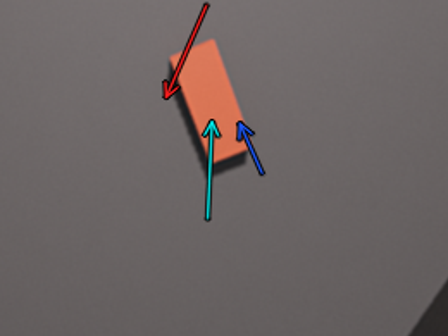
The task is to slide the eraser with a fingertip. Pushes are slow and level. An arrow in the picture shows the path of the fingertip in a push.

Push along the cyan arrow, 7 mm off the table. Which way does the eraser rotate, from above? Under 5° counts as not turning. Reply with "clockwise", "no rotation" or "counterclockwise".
no rotation
